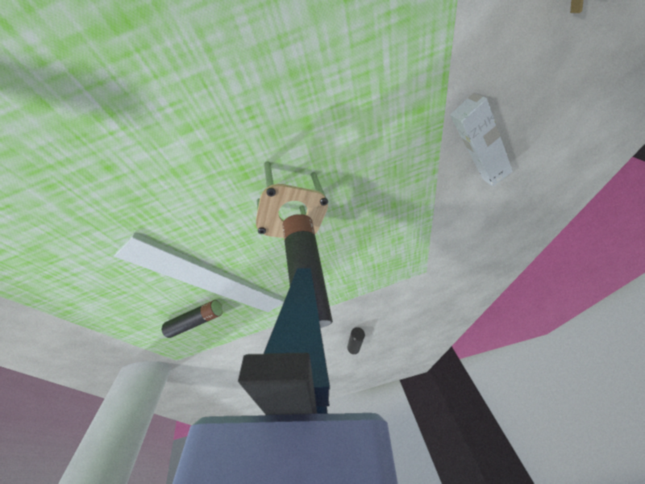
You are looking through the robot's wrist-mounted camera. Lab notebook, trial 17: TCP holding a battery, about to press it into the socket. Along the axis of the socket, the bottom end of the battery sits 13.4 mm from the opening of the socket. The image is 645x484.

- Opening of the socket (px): [293, 213]
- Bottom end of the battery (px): [297, 223]
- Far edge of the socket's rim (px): [296, 224]
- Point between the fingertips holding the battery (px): [305, 287]
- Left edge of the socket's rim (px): [278, 216]
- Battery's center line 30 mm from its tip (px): [303, 261]
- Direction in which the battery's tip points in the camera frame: [-0.19, -0.84, 0.51]
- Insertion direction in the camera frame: [-0.23, -0.70, 0.68]
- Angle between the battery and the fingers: 18 deg
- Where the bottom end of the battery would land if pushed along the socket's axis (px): [294, 211]

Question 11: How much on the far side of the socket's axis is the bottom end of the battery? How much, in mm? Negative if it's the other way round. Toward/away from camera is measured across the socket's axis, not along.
-1.2

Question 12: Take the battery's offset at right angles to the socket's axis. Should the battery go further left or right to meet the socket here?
left

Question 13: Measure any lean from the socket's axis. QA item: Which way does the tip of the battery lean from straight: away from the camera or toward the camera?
The tip leans 12° toward the camera.
